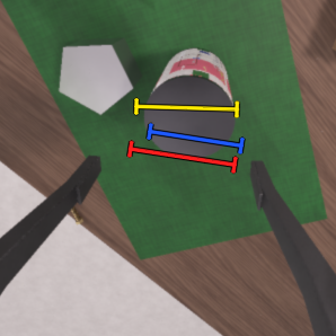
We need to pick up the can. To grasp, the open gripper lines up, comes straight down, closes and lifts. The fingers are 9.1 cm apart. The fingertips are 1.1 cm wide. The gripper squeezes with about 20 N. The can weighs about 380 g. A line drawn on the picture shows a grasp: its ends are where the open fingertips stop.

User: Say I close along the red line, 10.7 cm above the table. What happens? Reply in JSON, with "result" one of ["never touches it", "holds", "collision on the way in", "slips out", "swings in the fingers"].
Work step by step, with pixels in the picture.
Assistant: Open fingertips: (130, 148) and (234, 164)
Way in: clear.
The fingers overlap it by 0.3 cm from their tips.
They meet a corner or a slope.
That's too steep for friction to hold.
Answer: {"result": "slips out"}
